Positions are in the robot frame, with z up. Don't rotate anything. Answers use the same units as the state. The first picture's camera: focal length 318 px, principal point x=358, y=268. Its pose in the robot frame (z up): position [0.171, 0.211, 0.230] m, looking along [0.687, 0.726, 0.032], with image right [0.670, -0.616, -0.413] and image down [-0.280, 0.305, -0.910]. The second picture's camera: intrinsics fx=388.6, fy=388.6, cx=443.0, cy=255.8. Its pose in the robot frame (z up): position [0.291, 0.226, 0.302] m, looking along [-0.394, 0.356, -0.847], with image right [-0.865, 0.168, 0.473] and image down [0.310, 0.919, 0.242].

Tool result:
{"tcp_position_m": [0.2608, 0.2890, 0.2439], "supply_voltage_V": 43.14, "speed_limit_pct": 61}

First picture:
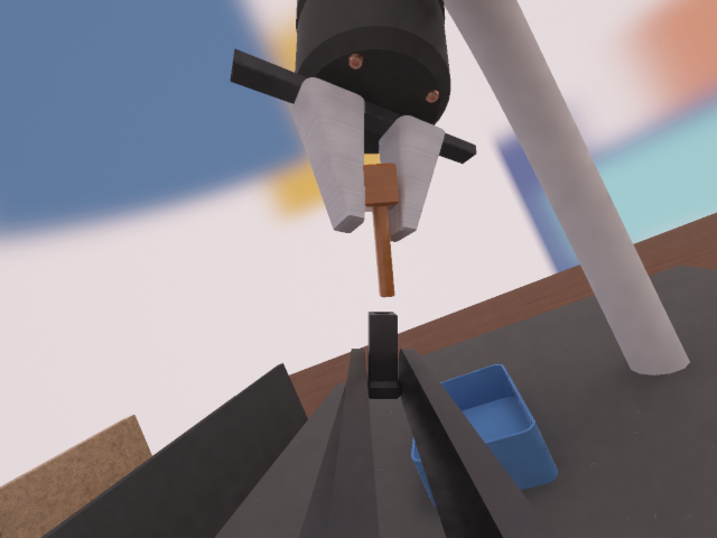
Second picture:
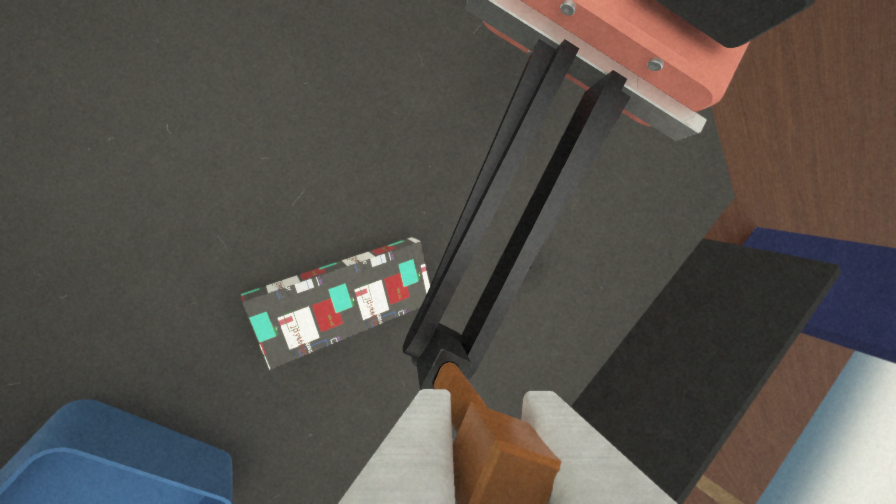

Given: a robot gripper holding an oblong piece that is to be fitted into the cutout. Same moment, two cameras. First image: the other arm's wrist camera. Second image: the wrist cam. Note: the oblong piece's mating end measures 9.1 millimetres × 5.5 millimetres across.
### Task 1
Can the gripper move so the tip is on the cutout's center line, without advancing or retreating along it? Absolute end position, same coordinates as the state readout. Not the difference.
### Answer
[0.2607, 0.2914, 0.2446]
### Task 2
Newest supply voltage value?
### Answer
43.14 V
